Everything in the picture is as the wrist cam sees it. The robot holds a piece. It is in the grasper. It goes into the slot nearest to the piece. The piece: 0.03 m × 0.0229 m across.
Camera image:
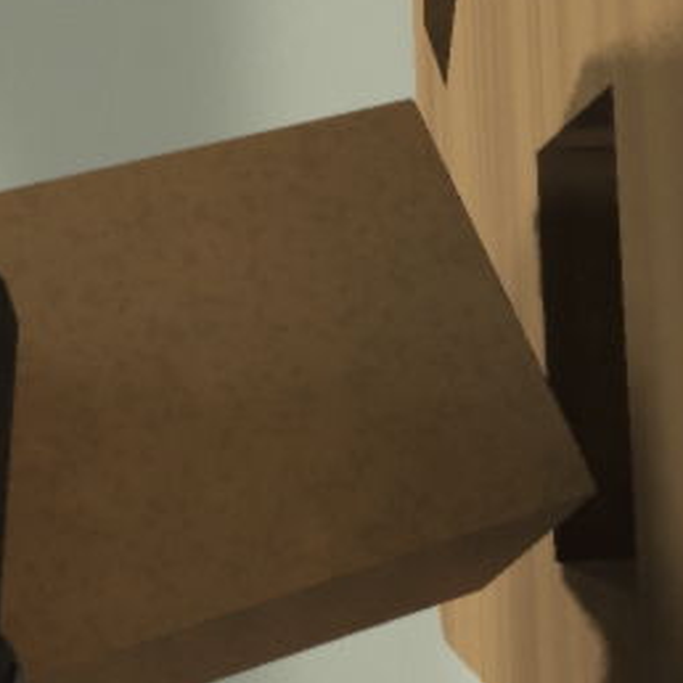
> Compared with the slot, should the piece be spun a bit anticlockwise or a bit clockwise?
clockwise

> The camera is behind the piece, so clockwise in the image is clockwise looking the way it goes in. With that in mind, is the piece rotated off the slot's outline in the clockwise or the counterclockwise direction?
It's rotated off in the counterclockwise direction.

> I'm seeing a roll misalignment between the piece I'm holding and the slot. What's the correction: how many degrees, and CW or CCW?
20° CW

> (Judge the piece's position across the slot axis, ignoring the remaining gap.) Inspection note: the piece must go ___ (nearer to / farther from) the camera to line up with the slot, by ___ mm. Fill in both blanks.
Nearer to, 5.9 mm

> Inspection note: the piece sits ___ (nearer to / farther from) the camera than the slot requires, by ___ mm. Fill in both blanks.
Farther from, 5.9 mm

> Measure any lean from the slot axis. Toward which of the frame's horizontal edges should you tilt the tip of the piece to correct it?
Toward the bottom edge

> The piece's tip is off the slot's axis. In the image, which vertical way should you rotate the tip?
Down

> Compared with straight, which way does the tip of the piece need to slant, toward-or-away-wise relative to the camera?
Toward the camera
